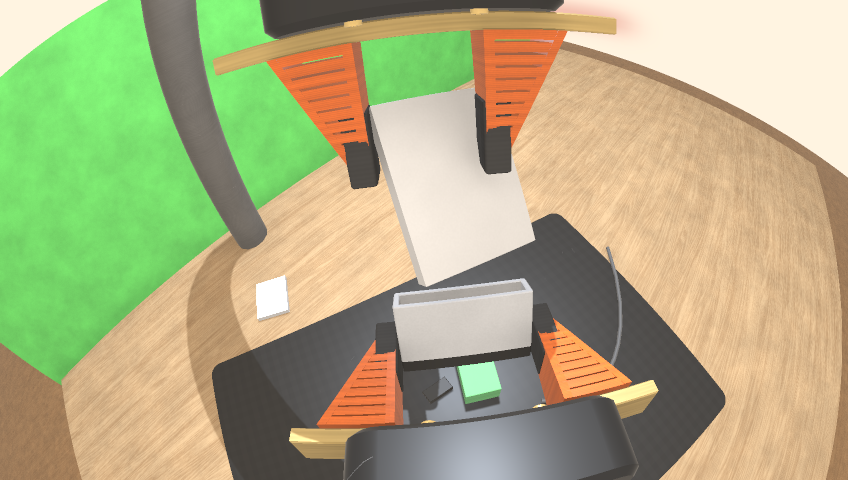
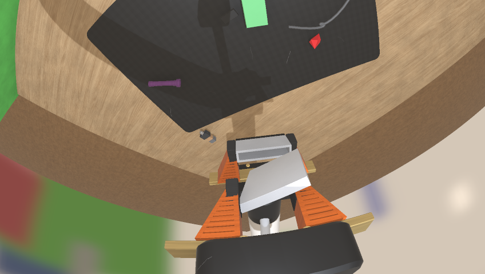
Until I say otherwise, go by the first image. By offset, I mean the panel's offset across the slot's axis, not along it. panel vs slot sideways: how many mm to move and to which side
8.0 mm, left
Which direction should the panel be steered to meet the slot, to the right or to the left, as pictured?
It should be steered to the left.
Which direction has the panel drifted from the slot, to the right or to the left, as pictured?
It has drifted to the right.
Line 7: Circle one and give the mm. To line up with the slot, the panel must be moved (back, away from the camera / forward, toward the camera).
Back, away from the camera, 2.5 mm
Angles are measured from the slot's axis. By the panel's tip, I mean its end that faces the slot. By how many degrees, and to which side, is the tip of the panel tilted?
12° to the right
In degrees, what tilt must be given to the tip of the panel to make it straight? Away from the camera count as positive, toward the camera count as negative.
+9°
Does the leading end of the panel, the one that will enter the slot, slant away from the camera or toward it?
toward
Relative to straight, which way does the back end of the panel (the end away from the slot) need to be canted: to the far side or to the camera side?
Camera side
